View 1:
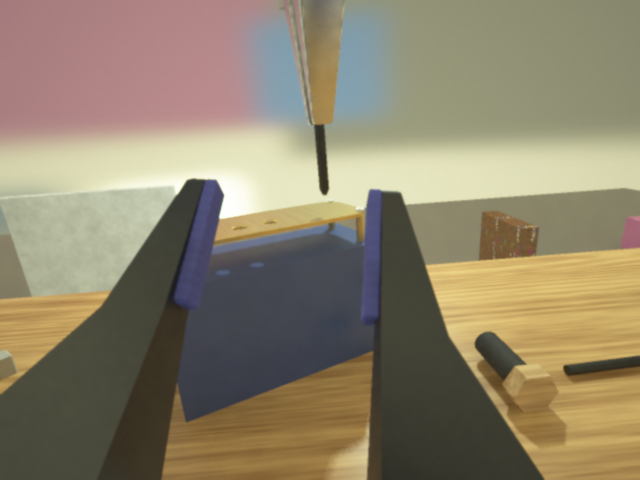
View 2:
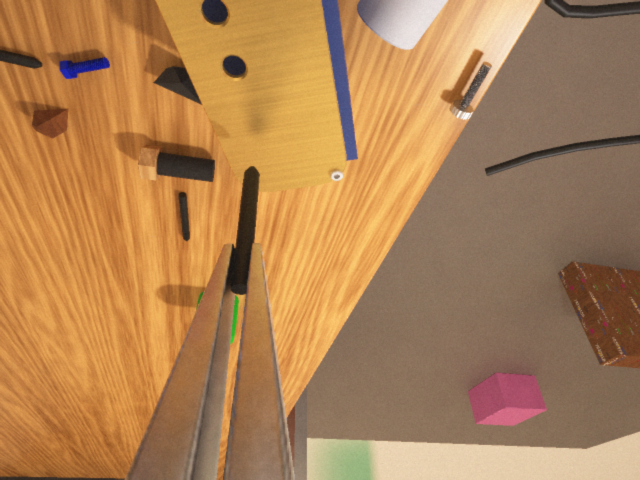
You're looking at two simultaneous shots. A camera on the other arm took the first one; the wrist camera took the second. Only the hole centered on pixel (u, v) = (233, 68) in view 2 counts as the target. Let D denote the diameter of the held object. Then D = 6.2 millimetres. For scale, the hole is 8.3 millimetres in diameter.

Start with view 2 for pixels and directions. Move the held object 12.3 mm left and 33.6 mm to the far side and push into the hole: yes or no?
No. That move goes the wrong way. Move the held object 12.3 mm left and 33.6 mm to the near side. Then push it straight in.
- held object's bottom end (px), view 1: (324, 195)
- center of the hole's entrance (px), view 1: (270, 222)
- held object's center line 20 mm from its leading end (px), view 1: (322, 162)
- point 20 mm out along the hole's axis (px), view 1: (266, 188)
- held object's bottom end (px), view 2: (252, 168)
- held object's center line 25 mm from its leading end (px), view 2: (248, 214)
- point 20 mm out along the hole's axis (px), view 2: (227, 100)
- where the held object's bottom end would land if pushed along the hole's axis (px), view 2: (254, 149)
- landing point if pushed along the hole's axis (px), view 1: (326, 213)
